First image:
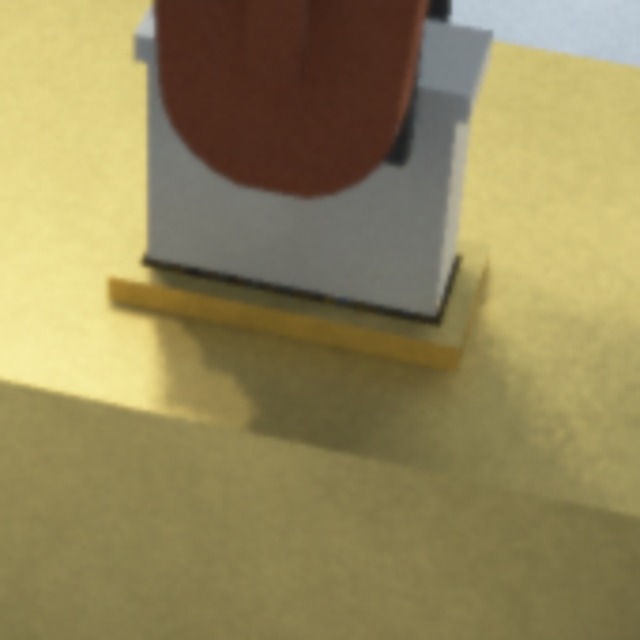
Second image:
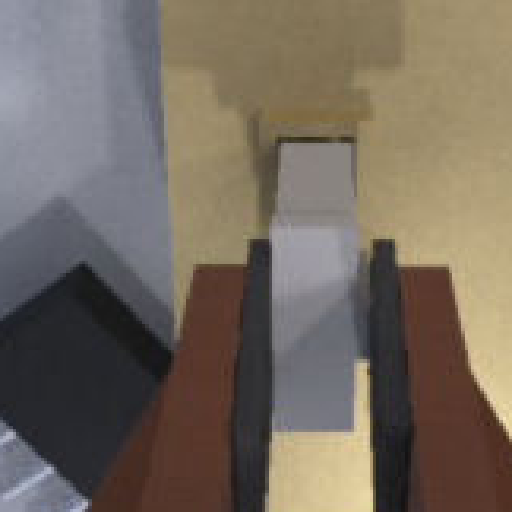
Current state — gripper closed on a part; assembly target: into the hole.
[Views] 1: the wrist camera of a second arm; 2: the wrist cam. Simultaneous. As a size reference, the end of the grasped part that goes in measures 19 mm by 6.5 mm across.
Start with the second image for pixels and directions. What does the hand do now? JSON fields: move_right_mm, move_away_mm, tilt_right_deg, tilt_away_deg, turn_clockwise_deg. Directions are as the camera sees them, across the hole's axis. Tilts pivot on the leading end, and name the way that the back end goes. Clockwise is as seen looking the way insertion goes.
{"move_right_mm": 0.0, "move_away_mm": 0.0, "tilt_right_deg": 0, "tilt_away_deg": 0, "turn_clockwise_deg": 0}

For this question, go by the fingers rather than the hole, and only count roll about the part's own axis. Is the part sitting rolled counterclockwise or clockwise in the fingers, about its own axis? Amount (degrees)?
0 degrees
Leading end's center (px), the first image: (301, 258)
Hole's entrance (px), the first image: (301, 260)
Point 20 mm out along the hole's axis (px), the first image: (316, 3)
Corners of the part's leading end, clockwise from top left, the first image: (175, 200), (455, 256), (435, 320), (146, 260)
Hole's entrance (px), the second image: (315, 231)
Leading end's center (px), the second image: (315, 232)
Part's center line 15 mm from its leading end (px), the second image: (314, 317)
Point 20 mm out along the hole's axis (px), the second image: (314, 350)
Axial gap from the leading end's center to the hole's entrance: 0 mm
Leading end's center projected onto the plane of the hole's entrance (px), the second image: (315, 231)
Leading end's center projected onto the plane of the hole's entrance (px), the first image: (301, 260)
